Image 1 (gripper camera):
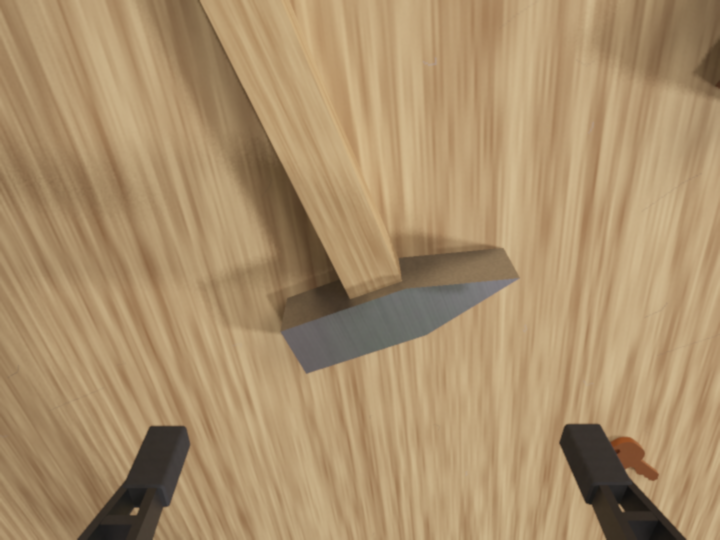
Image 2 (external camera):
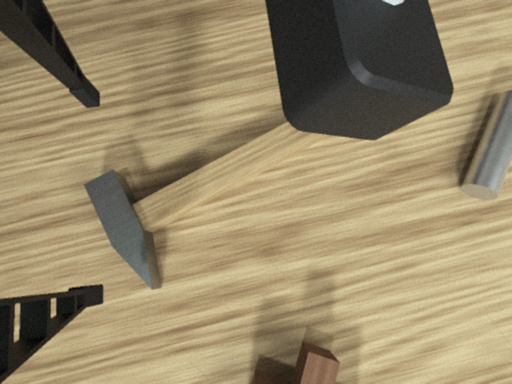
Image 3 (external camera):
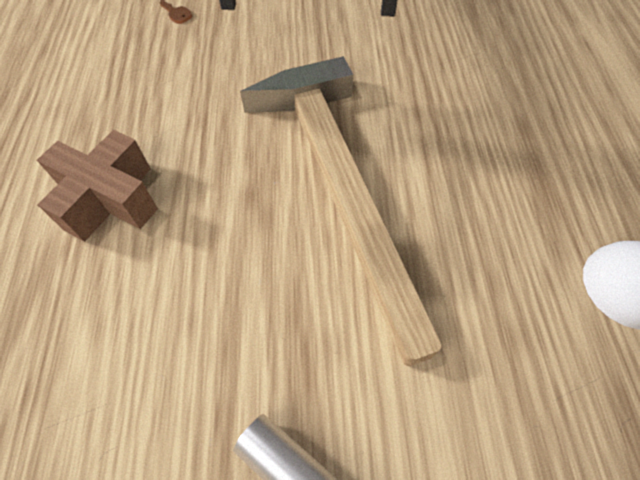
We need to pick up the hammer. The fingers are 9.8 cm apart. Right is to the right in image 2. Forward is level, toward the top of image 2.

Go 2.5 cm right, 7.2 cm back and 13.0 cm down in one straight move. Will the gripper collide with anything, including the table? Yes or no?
Yes
